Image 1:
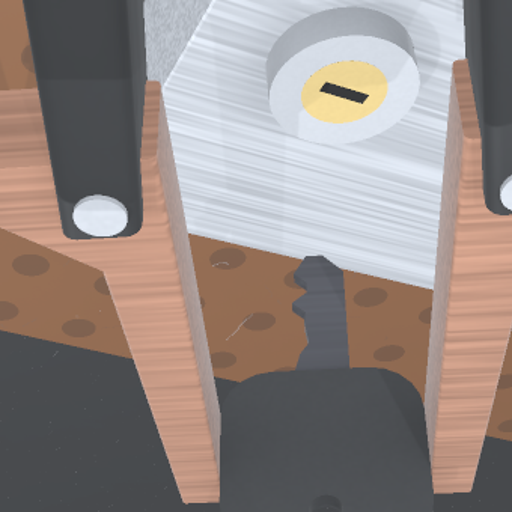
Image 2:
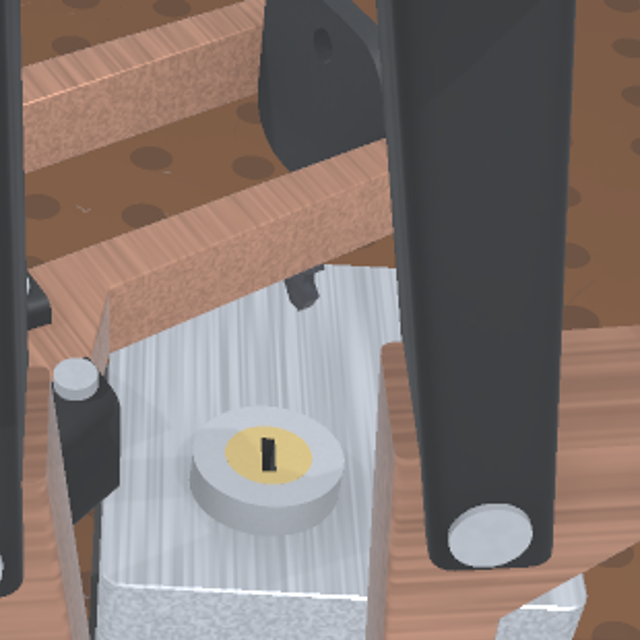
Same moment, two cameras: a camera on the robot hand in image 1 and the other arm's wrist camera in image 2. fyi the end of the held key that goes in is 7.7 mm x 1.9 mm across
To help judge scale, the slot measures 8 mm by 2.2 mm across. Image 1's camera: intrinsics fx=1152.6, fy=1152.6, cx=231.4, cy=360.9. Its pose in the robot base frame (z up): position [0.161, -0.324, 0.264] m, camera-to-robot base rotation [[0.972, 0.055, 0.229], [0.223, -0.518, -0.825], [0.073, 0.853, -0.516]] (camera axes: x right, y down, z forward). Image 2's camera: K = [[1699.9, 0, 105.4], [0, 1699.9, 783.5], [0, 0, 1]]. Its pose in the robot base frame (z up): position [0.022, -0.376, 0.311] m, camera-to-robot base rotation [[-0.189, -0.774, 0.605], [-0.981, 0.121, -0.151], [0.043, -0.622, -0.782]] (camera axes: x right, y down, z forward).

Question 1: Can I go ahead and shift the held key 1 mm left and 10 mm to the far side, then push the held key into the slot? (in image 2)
Not yet. Swing the held key's rear end 6° to the far side, pivoting on its leading end. Twist it 31° clockwise, as seen from its rear end. Then make that move, and guide it straight in.
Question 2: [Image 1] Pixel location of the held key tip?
(314, 260)
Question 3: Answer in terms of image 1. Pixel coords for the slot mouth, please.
(344, 92)
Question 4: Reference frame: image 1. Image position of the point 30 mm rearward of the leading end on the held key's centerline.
(323, 446)
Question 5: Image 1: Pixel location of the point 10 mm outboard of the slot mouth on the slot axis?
(352, 140)
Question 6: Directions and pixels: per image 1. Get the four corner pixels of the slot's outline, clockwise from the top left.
(325, 81), (369, 94), (362, 103), (318, 90)
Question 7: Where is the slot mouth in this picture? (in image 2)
(268, 455)
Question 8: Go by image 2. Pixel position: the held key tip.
(300, 304)
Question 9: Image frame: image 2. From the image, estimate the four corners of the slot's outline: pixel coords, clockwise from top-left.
(261, 437), (274, 438), (276, 472), (262, 471)
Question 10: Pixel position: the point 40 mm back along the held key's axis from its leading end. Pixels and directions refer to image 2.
(333, 37)
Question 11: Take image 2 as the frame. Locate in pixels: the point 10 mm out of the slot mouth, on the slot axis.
(276, 403)
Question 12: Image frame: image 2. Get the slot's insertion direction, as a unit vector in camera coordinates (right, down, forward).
[-0.04, 0.62, 0.78]
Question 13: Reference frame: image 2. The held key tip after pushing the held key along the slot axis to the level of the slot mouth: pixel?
(269, 498)
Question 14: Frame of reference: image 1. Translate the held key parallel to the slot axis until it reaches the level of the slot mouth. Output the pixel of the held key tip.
(289, 75)
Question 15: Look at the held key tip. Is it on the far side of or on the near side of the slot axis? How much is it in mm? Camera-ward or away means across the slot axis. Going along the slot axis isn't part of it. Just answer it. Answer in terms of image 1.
near side, 6 mm
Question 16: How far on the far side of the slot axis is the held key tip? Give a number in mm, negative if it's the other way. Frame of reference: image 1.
-6
